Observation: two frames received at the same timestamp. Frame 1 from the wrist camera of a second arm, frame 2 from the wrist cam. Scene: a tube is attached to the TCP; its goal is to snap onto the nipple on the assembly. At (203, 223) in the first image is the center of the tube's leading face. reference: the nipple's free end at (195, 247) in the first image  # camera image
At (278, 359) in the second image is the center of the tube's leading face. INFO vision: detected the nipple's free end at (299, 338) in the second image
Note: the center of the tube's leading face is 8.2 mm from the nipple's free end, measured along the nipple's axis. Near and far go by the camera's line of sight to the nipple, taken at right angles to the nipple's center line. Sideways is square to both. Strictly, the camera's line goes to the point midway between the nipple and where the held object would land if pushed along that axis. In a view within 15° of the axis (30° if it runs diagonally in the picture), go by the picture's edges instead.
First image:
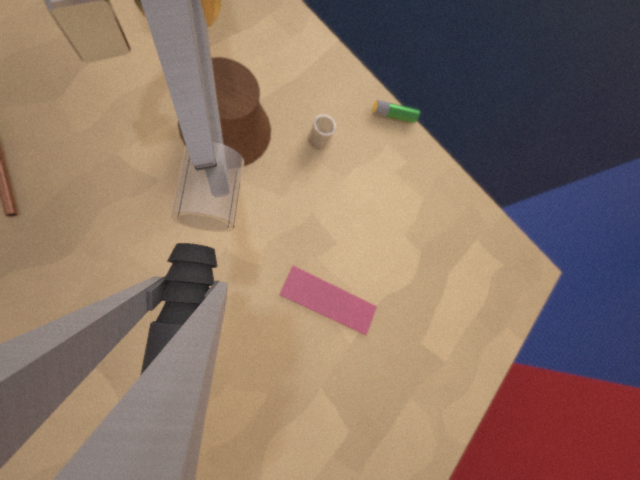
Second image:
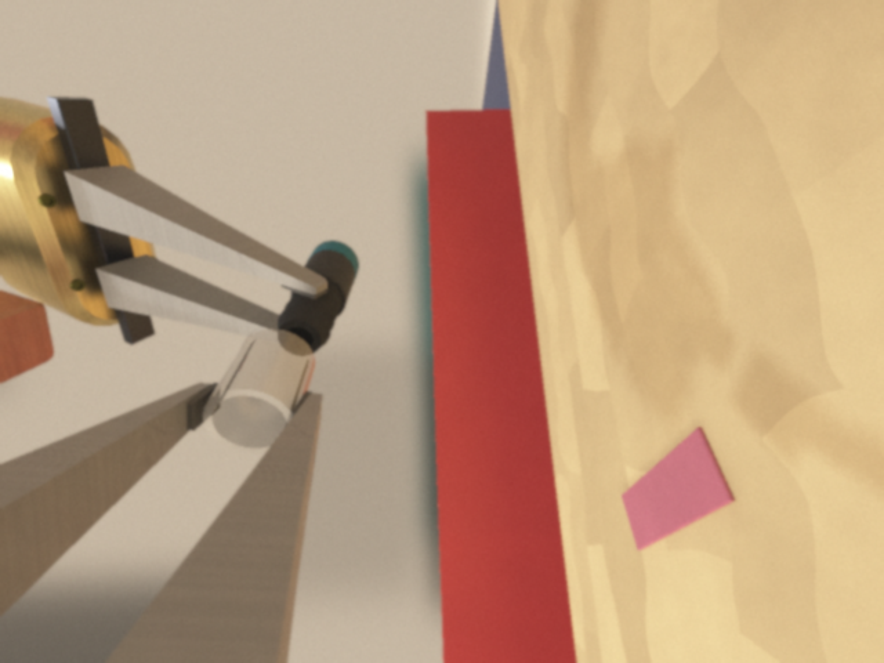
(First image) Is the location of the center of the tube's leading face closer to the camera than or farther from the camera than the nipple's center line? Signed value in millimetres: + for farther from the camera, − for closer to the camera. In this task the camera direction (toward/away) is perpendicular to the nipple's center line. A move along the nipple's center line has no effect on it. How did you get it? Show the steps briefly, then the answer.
The first image: leading end at (203, 223), nipple at (195, 247)
The second image: leading end at (278, 359), nipple at (299, 338)
Let g be the gap along the axis, d the offset away from the first image's camera, and s the offset to the right in the first image
s ≈ 1.3 mm
In the first image it looks 8.8 mm out along the axis: 0.99 g - 0.16 d = 8.8
In the second image it looks -2.9 mm across the axis (right is positive): 0.78 d + 0.62 s = -2.9
Solving: g = 8.1 mm, d = -4.8 mm
So: -4.8

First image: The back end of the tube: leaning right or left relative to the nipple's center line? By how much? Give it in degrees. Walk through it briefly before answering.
Leading end at (203, 223)
20 mm back along its center line: (212, 173)
If it were straight, that would be at (212, 172)
The difference has a component of 0.5 px right
At about 2.85 px/mm, that's 0.5 / 2.85 = 0.2 mm
Its back end leans asin(0.2 / 20) = 1° that way, so its leading end points left
So: 1 degree right

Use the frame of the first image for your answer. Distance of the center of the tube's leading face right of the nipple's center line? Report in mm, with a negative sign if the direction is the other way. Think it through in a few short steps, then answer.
Leading end at (203, 223), nipple at (195, 247)
Gap along the axis ≈ 8.2 mm
Pushed straight on, it lands at (199, 245)
Its miss has a component of 3.8 px right
Scale that way ≈ 2.98 px/mm
Offset = 3.8 / 2.98 = 1.3 mm
So: 1.3

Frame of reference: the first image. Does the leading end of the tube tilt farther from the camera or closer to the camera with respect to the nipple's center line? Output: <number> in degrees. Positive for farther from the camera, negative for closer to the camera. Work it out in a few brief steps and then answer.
Leading end at (203, 223)
20 mm back along its center line: (212, 173)
If it were straight, that would be at (212, 172)
The difference has a component of 0.9 px farther from the camera
At about 1.04 px/mm, that's 0.9 / 1.04 = 0.9 mm
Its back end leans asin(0.9 / 20) = 3° that way, so its leading end points closer to the camera
So: -3
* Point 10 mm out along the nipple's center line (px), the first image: (200, 220)
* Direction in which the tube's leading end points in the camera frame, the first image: [-0.07, 0.96, -0.25]
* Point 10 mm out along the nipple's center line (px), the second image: (290, 357)
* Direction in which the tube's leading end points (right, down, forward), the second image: [-0.07, -0.54, 0.84]
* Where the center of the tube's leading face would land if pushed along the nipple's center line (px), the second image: (286, 344)
